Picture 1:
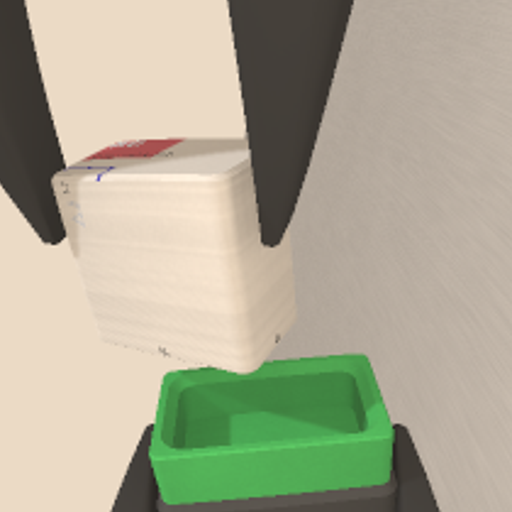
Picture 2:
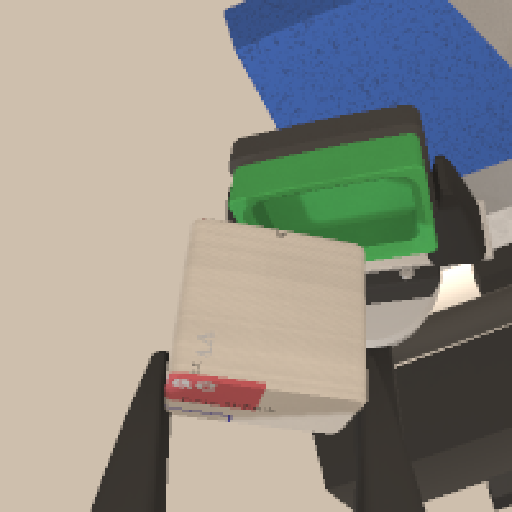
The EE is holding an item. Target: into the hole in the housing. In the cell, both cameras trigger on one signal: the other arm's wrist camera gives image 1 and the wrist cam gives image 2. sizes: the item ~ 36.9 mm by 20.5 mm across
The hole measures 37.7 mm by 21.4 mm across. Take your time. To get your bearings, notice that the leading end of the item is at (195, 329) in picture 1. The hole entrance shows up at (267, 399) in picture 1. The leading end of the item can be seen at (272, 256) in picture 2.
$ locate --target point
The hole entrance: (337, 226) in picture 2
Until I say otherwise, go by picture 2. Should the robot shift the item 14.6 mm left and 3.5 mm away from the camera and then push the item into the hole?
No. That move goes the wrong way. Tilt the item's tail end 5° towards the camera, pivoting on its leading end. Twist it 30° counterclockwise, as seen from its tail end. Shift the item 14.6 mm right and 3.5 mm away from the camera. Then push it straight in.
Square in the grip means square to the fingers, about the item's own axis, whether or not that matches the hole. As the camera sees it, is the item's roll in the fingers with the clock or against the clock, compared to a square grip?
with the clock
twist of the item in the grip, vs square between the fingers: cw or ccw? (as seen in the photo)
cw
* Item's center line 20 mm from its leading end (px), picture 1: (176, 237)
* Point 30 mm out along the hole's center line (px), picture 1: (253, 257)
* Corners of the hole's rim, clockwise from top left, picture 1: (178, 378), (352, 362), (371, 424), (169, 444)
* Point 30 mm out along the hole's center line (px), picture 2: (338, 330)
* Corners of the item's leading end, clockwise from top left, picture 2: (195, 216), (363, 245), (337, 291), (189, 268)
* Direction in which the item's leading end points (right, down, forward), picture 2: [0.05, -0.91, 0.41]
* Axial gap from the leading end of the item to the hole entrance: 13.3 mm
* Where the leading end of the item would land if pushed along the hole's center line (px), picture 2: (275, 214)
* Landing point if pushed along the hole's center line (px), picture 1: (205, 384)
